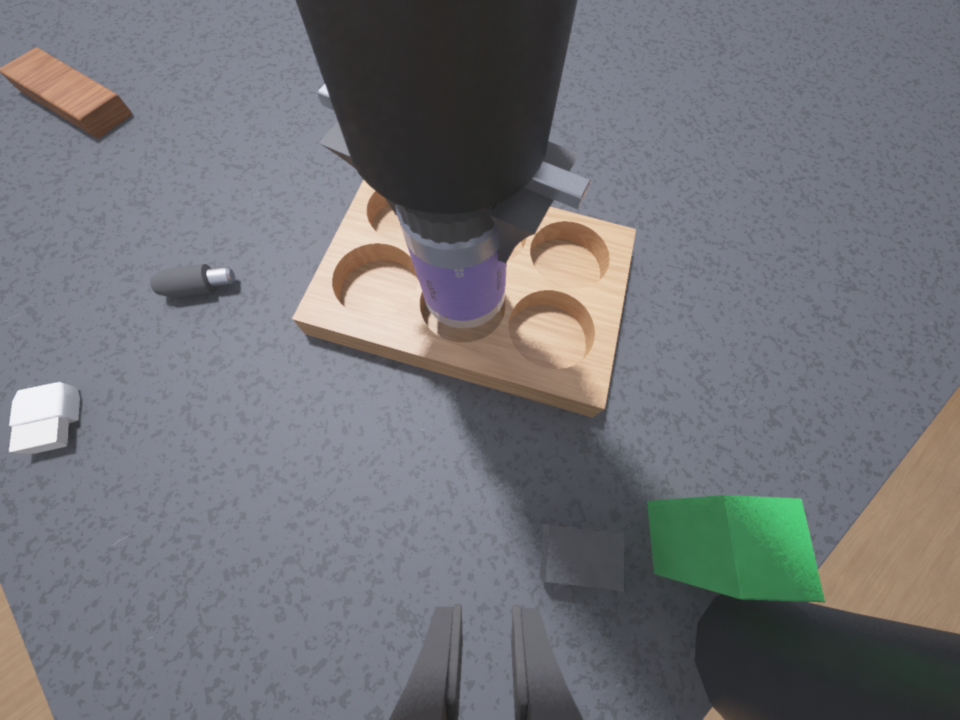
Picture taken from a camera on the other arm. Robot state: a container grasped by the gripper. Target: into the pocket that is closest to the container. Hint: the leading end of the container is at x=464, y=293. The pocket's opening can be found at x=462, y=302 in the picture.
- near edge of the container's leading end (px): x=463, y=326
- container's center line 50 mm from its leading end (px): x=457, y=241
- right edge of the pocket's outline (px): x=505, y=304
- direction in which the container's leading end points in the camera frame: [0.03, 0.34, 0.94]
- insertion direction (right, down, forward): [-0.06, 0.36, 0.93]
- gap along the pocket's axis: 8.2 mm
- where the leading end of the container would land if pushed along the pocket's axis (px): x=464, y=299

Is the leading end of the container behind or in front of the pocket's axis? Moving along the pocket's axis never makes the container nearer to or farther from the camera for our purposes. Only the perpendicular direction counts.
behind

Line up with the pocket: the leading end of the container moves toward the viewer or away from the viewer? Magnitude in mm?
toward, 2.2 mm
